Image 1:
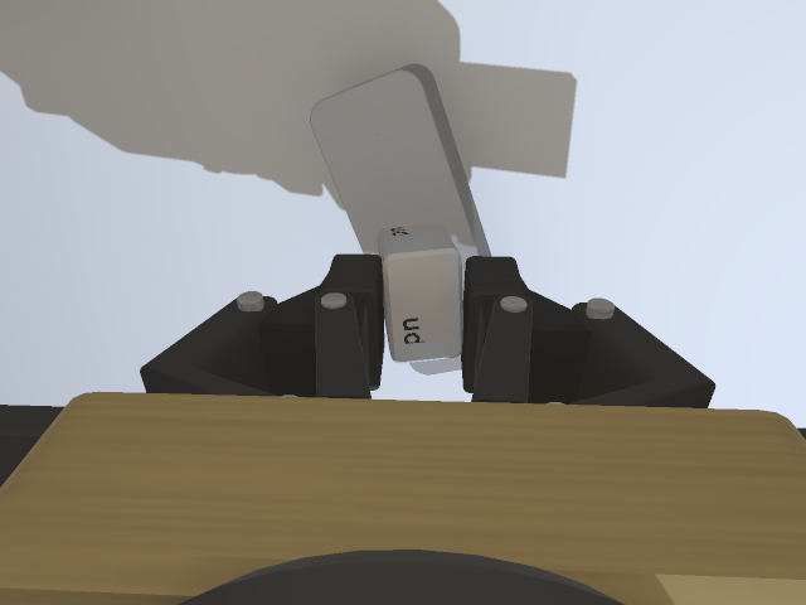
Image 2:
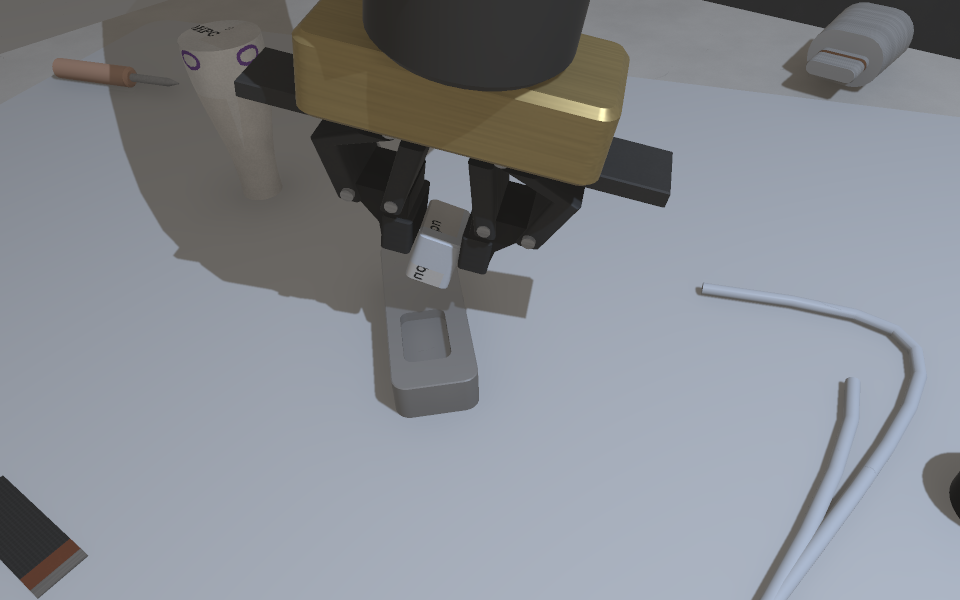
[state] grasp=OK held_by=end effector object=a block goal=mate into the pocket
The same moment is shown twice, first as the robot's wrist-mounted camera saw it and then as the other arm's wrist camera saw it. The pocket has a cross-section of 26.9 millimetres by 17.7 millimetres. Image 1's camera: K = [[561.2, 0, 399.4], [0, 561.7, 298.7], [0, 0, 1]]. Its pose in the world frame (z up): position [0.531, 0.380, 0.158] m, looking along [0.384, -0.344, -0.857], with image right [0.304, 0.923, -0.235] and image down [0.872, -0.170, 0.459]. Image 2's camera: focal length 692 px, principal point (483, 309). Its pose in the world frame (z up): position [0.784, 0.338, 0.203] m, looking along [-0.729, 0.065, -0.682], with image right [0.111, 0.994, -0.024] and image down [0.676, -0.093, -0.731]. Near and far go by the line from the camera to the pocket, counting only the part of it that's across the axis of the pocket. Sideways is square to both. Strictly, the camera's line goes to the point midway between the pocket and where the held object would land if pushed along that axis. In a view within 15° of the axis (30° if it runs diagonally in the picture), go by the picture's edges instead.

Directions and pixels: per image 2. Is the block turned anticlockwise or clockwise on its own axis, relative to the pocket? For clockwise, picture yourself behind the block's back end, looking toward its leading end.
Clockwise

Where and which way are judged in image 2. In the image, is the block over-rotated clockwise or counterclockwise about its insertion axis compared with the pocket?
clockwise

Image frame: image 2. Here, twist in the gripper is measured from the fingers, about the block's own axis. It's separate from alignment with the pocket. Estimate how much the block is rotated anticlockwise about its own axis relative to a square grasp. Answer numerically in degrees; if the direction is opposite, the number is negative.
4

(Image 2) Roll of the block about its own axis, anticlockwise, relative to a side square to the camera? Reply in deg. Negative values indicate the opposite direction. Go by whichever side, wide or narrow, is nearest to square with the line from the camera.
1

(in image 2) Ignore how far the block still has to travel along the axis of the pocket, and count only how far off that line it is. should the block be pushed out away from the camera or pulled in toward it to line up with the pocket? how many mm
pulled in toward the camera, 16 mm

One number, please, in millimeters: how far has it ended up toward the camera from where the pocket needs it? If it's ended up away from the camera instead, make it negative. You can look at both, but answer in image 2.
-16 mm

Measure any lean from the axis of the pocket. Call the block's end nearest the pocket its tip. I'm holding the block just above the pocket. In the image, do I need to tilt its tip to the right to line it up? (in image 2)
Yes

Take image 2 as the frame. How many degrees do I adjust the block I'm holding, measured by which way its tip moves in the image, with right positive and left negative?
20°

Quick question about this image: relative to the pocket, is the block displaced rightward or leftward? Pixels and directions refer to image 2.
It's displaced rightward.

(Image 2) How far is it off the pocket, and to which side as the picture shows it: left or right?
5 mm to the right

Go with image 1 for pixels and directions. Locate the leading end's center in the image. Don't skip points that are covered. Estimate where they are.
(413, 275)

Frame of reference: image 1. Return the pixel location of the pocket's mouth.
(430, 297)

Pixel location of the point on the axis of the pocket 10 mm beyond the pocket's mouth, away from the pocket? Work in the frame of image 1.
(423, 314)

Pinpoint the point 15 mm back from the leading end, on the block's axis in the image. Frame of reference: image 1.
(421, 299)

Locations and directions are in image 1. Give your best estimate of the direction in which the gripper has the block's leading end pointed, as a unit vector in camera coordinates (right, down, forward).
[-0.10, -0.39, 0.92]

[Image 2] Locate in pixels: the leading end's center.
(431, 264)

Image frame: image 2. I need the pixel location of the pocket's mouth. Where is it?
(424, 334)

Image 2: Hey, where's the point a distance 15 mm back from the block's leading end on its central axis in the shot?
(442, 234)

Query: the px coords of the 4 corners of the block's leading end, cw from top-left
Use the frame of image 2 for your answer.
(418, 241), (454, 253), (444, 289), (406, 277)

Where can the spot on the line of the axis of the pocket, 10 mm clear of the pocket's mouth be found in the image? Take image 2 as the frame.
(422, 315)

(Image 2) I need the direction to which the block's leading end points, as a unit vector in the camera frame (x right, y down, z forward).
[-0.32, 0.71, 0.63]

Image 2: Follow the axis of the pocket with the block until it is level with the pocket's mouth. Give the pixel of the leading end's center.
(435, 305)

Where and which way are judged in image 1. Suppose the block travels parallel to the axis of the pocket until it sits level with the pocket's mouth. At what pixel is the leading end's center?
(429, 243)
